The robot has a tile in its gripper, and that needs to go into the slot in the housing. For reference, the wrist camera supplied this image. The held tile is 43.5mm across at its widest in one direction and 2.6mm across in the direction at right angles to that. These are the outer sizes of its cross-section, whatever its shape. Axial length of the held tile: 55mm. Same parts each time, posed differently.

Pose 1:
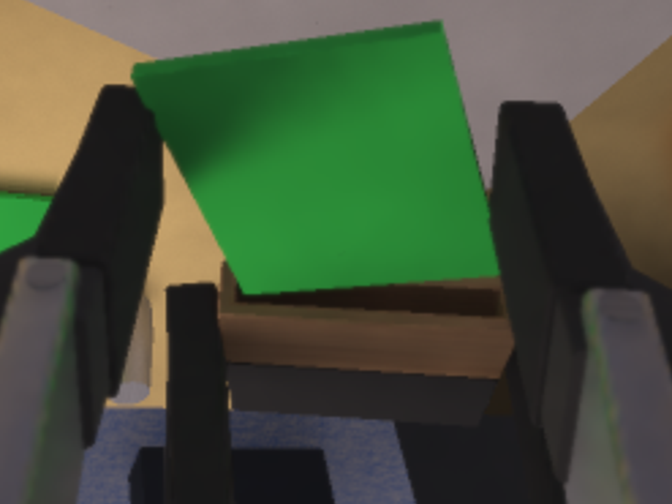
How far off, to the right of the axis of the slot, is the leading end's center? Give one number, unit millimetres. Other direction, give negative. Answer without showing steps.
0.3
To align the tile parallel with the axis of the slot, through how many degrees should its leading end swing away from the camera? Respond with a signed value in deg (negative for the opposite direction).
8.3
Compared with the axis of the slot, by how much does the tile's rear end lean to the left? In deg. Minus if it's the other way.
16.8
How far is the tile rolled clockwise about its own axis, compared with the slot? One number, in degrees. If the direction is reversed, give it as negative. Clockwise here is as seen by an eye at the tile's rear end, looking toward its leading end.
0.0
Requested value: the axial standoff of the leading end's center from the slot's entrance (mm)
7.7 mm

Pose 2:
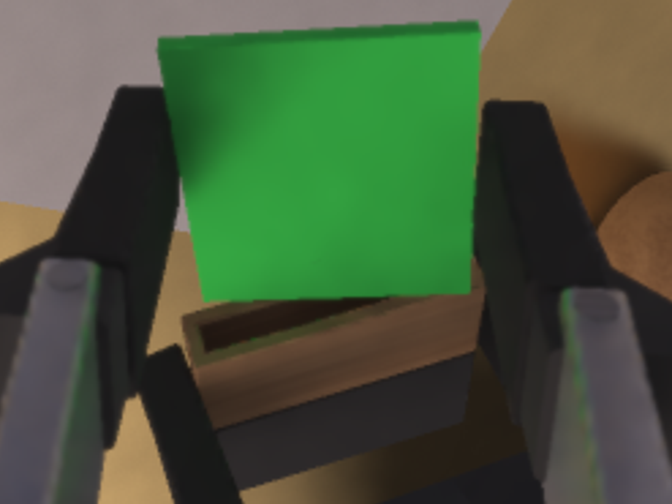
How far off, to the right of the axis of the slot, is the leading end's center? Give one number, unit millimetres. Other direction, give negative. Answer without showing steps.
0.2
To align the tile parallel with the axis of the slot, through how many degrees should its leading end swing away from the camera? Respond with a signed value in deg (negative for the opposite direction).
7.6
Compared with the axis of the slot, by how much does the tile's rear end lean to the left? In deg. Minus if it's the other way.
2.0
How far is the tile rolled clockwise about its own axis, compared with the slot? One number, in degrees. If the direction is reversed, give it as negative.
16.6
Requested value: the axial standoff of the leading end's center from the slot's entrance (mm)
3.1 mm

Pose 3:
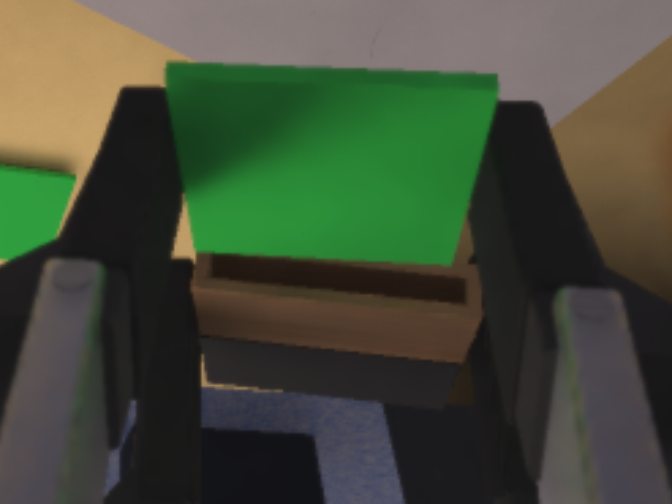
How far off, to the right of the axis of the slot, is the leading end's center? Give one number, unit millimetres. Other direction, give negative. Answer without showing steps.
-3.0
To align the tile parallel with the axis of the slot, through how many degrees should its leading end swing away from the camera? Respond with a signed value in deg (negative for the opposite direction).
0.5
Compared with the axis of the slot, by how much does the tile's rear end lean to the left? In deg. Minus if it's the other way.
1.0
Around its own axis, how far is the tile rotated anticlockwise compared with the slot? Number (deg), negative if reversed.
2.4
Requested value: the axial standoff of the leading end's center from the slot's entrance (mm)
10.4 mm

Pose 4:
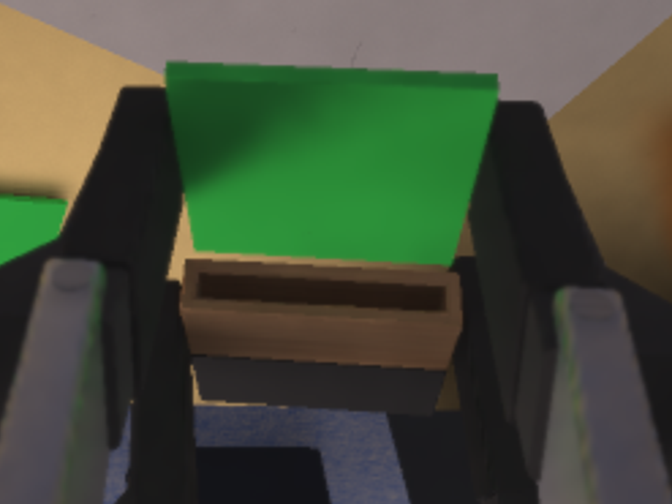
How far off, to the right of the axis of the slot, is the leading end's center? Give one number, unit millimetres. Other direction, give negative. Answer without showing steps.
0.0
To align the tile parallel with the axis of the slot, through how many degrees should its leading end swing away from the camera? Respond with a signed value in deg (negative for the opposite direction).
0.0
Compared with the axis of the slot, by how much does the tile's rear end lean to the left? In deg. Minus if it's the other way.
0.0
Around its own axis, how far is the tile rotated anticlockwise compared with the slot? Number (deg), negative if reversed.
0.0
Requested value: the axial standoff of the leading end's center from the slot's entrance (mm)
17.3 mm

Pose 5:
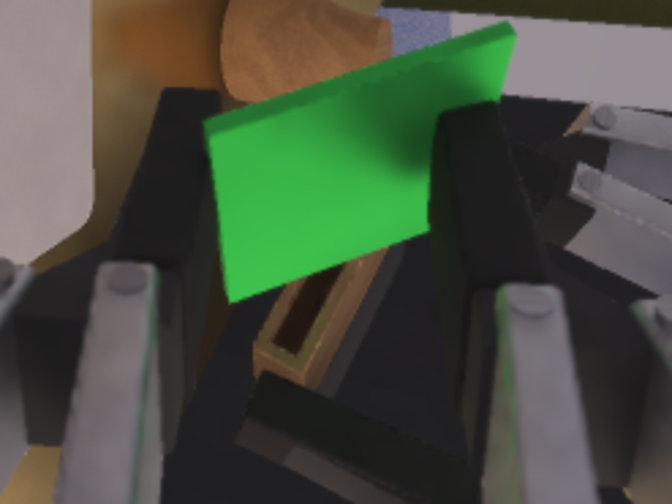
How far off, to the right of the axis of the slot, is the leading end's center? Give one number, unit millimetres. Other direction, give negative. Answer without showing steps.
1.0
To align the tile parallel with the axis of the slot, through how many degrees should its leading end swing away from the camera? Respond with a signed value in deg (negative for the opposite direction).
0.0
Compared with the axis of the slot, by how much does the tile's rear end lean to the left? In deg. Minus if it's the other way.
0.0
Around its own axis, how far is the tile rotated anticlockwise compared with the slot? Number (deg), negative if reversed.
-40.5
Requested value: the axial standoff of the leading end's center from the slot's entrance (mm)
11.2 mm

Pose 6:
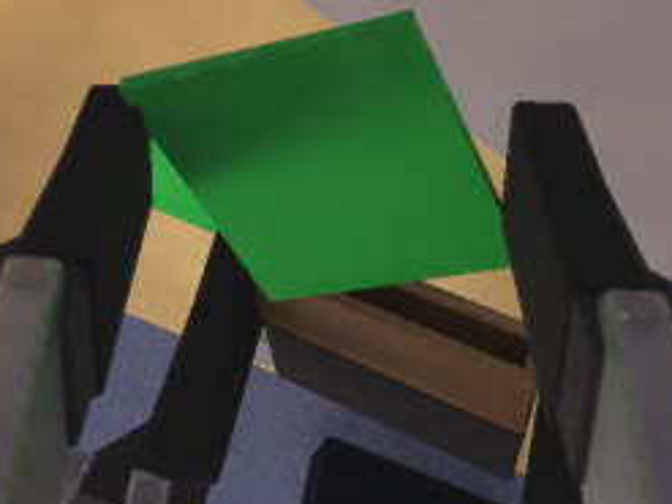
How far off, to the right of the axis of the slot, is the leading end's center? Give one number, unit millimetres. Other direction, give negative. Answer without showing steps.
-0.3
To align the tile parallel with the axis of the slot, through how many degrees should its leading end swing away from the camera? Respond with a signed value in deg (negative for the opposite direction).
9.9
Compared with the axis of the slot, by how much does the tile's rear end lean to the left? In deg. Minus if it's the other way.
18.7
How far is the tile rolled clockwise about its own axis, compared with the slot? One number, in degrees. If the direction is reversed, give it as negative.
-21.9
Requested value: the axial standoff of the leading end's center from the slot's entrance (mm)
8.3 mm

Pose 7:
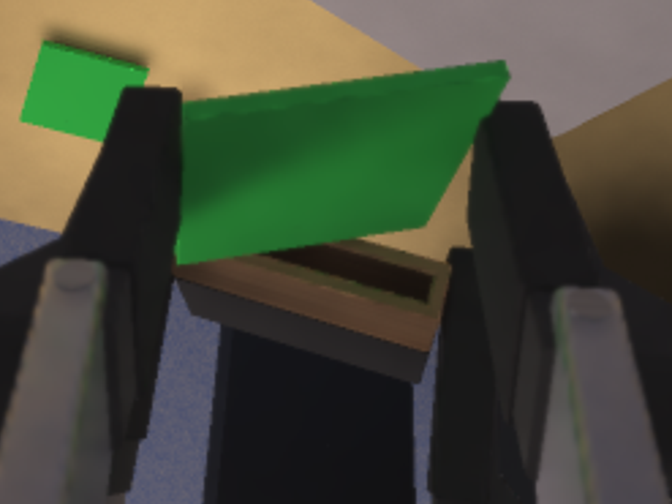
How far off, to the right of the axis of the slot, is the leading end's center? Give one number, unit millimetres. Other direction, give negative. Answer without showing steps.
0.4
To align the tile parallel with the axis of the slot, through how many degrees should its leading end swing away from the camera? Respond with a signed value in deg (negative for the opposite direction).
1.9
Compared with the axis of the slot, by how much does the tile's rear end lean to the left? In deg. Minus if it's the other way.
-8.4
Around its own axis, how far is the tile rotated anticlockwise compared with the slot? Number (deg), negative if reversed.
27.6
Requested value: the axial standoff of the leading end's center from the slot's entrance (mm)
3.4 mm

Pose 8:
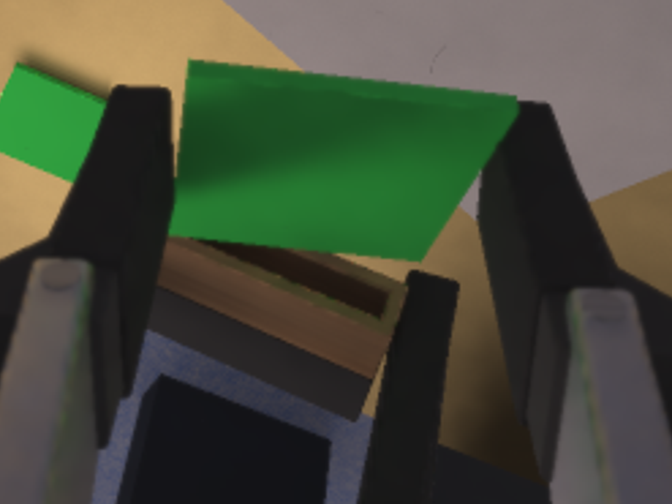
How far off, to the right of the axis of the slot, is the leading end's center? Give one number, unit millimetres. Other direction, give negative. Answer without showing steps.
5.5
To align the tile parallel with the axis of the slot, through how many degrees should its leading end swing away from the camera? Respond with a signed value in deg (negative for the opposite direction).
-1.1
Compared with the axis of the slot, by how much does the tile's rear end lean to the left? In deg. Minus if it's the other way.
-4.3
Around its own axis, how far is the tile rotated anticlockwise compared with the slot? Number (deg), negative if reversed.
19.2
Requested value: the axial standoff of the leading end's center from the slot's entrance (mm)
4.6 mm
